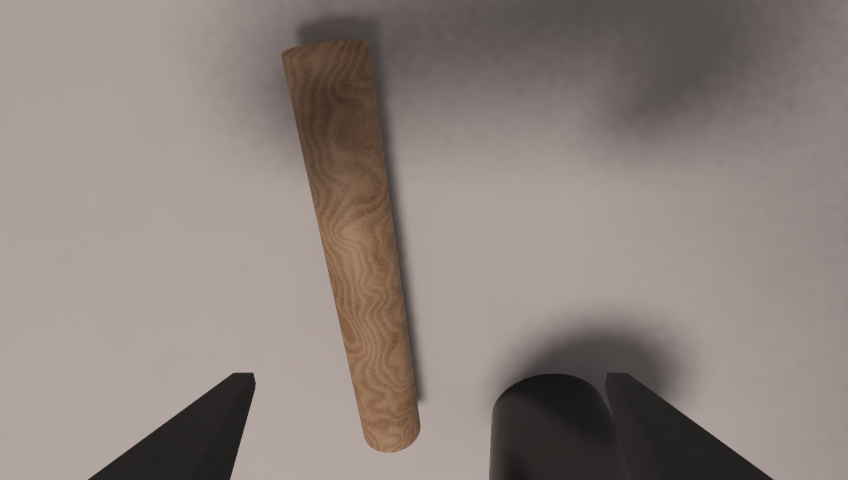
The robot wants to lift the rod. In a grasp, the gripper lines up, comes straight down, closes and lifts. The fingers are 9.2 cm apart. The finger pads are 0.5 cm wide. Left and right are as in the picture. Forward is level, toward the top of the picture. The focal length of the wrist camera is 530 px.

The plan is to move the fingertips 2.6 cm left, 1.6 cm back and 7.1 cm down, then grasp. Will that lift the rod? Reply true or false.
true

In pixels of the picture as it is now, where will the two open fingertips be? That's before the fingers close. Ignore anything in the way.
(246, 275) and (479, 275)

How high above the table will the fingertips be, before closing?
1.7 cm
